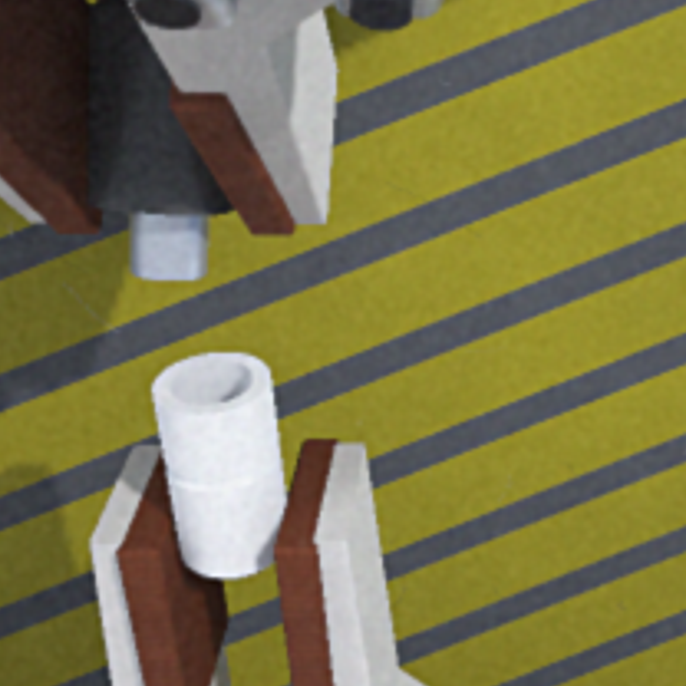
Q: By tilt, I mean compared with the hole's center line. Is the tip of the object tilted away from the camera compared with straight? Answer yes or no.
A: no
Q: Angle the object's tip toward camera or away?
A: away
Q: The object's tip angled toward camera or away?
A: toward
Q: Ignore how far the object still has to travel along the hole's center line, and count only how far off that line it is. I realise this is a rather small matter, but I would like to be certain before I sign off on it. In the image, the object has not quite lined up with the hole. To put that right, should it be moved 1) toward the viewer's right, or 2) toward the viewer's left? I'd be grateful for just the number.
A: 1
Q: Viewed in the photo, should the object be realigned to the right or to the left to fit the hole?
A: Right
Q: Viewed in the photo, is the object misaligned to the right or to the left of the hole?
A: Left
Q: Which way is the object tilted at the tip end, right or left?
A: Left
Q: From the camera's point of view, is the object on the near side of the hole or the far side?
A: The far side.
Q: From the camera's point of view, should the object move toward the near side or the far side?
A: Toward the near side.
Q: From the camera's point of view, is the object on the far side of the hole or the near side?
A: The far side
